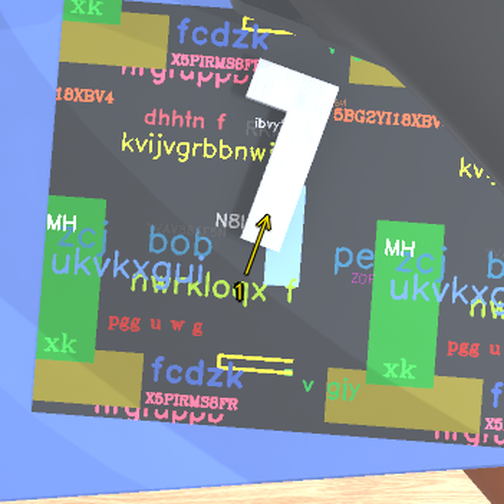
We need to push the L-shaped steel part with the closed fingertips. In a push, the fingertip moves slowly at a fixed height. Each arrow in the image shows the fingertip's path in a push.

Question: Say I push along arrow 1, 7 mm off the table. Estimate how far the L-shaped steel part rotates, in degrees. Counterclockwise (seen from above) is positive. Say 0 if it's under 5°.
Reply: 0
